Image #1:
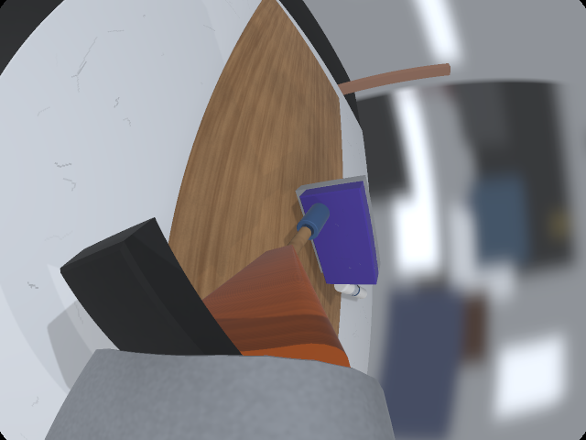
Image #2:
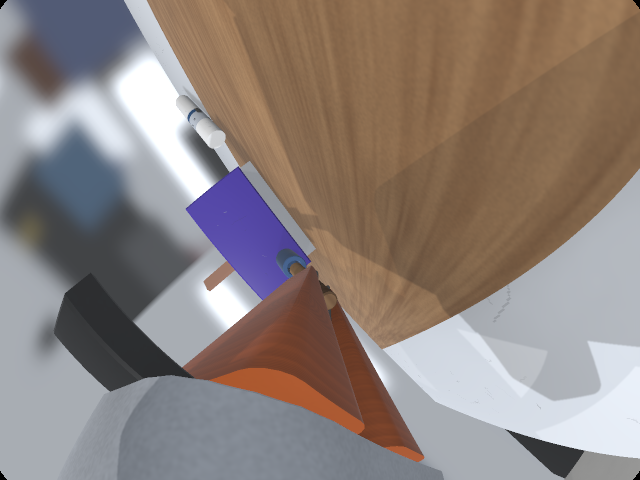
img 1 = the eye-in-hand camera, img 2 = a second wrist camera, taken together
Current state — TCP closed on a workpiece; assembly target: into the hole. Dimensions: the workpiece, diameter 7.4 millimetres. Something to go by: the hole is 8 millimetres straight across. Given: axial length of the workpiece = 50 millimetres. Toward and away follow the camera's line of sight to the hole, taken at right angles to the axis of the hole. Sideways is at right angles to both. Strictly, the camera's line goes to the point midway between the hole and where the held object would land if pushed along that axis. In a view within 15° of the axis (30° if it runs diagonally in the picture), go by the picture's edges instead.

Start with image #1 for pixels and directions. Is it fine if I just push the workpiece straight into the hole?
Yes. It's lined up and straight, so slide it straight in.
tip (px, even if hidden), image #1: (305,231)
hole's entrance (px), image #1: (307,230)
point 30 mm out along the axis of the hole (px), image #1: (284,261)
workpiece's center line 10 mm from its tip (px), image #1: (299,240)
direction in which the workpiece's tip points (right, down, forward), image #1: [0.41, -0.46, 0.79]
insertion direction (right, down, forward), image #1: [0.41, -0.47, 0.79]
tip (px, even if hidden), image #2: (295,268)
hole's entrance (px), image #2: (295,267)
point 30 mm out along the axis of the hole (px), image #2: (310,283)
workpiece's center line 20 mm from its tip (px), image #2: (306,279)
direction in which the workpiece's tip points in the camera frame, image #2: [-0.33, -0.13, 0.93]
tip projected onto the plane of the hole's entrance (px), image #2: (295,268)
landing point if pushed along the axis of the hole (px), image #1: (306,230)
